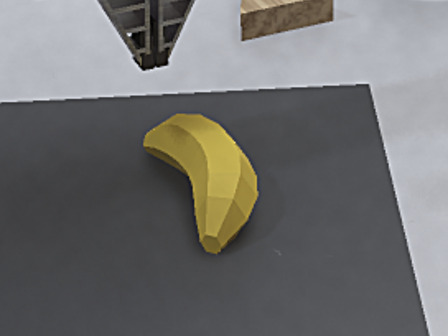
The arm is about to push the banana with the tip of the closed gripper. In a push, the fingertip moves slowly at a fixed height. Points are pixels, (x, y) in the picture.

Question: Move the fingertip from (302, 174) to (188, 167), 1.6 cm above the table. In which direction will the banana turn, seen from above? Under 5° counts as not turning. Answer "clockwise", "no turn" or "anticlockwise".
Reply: clockwise
